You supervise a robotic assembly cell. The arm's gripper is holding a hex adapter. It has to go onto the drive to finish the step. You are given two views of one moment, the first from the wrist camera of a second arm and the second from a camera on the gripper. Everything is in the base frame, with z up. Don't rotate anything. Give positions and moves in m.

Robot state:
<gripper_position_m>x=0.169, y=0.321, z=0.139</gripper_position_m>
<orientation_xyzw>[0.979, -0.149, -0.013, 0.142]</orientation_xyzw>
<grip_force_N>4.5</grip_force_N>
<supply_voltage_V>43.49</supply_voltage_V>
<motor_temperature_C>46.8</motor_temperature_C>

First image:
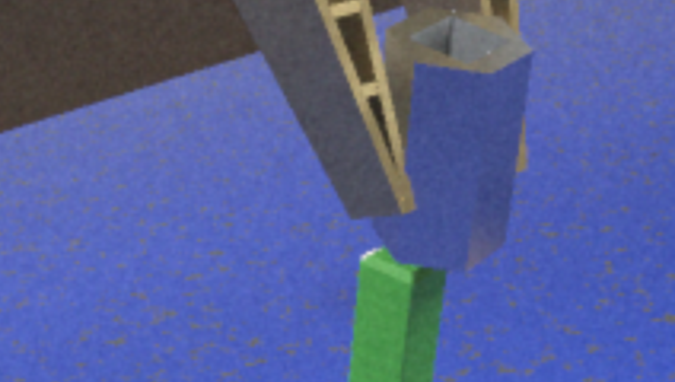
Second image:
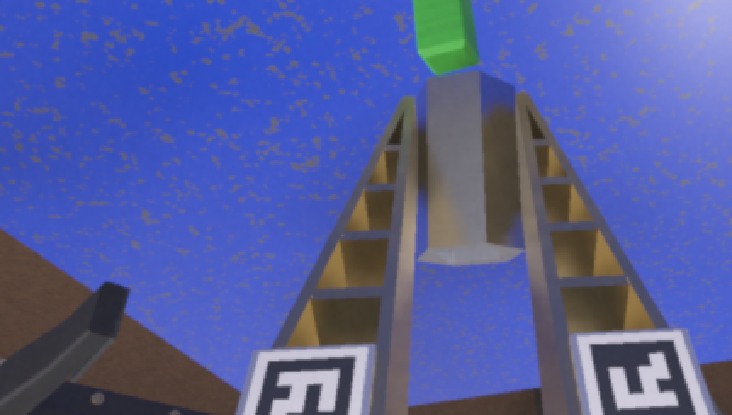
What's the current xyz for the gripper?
x=0.169, y=0.321, z=0.139
